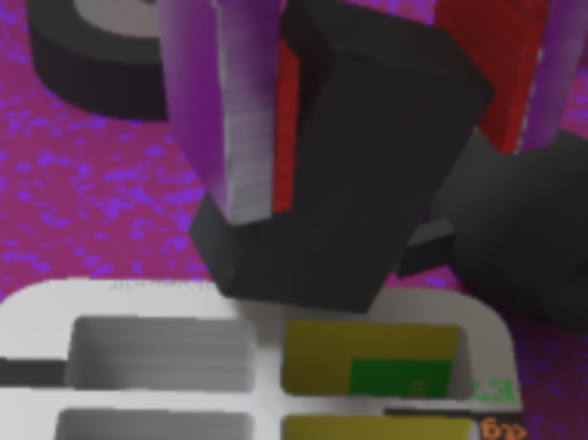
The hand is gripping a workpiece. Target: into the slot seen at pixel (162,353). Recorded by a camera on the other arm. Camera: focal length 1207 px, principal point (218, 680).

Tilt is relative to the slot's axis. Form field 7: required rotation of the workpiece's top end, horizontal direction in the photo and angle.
Left, 22°
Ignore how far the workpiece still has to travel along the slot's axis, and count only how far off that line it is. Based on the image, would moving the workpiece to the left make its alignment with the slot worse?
No
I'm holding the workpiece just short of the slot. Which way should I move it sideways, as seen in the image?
Left.
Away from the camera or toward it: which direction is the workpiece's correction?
Toward the camera.
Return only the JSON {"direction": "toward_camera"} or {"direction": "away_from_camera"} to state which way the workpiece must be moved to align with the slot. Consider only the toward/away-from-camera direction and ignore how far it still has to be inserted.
{"direction": "toward_camera"}
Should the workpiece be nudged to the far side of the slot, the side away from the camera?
No
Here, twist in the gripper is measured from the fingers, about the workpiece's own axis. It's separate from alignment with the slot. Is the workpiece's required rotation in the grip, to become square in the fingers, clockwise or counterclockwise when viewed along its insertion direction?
Counterclockwise
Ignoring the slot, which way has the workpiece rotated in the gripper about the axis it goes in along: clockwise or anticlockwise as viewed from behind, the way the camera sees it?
clockwise
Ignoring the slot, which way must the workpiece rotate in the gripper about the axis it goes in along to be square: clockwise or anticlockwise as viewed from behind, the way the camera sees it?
anticlockwise
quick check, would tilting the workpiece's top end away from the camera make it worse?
yes
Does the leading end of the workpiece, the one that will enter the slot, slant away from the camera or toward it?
toward
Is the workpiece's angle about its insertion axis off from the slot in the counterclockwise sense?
Yes.
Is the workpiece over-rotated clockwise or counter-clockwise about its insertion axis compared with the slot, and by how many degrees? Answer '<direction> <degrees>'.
counter-clockwise 23
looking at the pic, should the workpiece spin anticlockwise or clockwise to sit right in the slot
clockwise
